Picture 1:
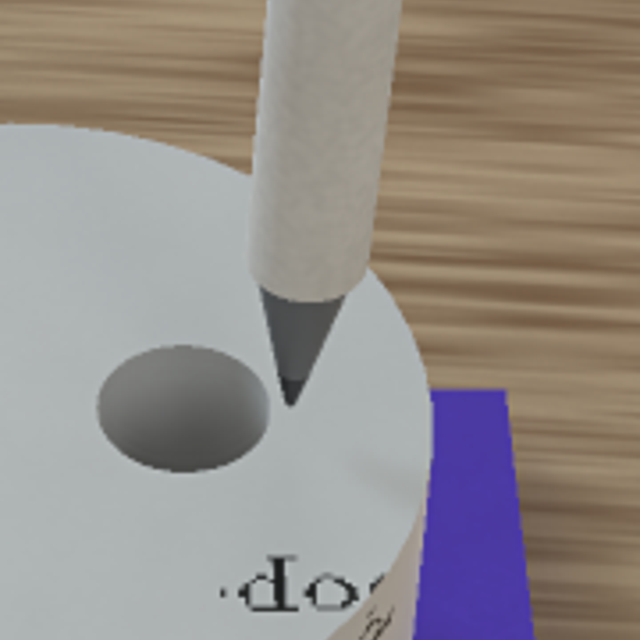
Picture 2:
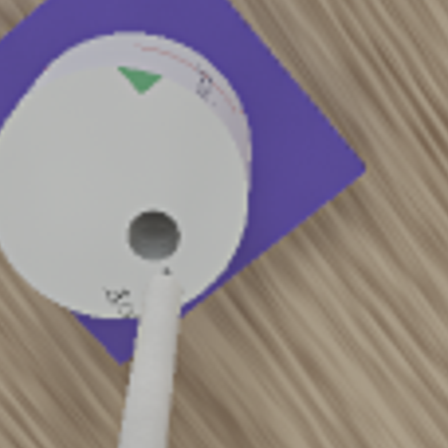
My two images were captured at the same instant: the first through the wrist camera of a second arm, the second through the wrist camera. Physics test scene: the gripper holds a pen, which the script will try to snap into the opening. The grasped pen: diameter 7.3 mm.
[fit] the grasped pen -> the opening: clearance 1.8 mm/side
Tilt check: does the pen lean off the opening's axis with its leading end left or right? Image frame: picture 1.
Left

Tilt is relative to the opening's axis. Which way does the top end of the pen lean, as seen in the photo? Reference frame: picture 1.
Right

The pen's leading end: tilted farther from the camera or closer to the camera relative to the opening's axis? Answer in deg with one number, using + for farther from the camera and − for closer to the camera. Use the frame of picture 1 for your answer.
0

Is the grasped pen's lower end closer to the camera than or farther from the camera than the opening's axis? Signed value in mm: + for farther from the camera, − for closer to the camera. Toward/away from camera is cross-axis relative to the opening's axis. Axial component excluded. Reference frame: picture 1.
-2

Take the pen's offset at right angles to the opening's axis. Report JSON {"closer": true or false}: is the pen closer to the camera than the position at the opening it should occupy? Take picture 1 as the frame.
{"closer": true}

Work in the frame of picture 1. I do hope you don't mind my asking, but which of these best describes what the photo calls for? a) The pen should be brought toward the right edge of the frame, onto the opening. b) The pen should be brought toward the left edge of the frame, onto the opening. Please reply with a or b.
b

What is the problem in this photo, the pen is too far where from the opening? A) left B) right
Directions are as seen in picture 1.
B
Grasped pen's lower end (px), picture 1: (290, 402)
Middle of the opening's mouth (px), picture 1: (183, 408)
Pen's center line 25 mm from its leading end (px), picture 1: (324, 97)
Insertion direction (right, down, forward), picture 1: [0.00, 0.65, 0.76]
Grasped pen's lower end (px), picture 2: (166, 269)
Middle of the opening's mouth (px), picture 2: (153, 236)
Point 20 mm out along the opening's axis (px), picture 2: (145, 267)
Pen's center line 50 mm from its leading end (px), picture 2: (152, 370)
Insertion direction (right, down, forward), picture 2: [0.00, -0.34, 0.94]
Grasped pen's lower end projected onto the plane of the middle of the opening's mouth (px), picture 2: (167, 265)
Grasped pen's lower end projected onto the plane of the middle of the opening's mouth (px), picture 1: (288, 430)

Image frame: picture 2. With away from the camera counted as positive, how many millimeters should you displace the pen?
-5 mm

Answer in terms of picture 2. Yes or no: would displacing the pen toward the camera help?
Yes

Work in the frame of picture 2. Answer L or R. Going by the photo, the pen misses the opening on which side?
R

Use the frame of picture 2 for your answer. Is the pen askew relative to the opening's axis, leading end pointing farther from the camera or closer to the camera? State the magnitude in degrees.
Closer, 1°
